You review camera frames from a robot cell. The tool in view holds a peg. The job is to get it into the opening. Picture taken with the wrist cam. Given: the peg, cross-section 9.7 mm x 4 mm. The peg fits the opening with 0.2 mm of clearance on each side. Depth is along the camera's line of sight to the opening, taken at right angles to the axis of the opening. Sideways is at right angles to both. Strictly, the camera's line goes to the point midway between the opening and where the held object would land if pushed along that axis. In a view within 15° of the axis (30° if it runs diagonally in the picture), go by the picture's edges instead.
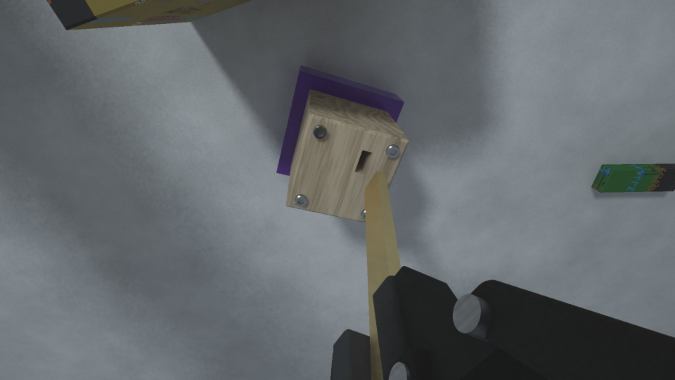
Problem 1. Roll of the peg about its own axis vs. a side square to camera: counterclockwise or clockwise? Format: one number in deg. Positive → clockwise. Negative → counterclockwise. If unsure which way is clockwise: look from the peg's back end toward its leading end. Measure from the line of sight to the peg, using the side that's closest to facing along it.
35.5

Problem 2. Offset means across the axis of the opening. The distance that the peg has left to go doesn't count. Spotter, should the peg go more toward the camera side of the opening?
Yes

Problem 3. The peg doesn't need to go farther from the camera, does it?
No, it doesn't.

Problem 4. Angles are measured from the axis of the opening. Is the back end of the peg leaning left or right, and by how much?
Left, 7.3°

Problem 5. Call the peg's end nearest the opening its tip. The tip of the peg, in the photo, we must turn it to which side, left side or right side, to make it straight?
left

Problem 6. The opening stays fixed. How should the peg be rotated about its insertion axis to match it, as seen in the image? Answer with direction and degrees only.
counterclockwise 10.5 degrees

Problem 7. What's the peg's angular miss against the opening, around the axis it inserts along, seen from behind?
10.5 degrees clockwise

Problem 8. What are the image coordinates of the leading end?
(374, 181)

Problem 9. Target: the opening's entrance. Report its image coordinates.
(363, 162)

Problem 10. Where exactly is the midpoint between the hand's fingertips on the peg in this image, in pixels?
(385, 321)

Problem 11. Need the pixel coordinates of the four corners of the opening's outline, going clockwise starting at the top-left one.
(362, 150), (372, 152), (364, 174), (354, 172)

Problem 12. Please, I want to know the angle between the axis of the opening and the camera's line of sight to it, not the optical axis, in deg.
26.1°

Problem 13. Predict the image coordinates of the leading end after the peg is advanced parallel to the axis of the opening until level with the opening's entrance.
(371, 174)

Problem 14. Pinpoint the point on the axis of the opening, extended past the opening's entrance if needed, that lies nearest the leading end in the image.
(365, 169)
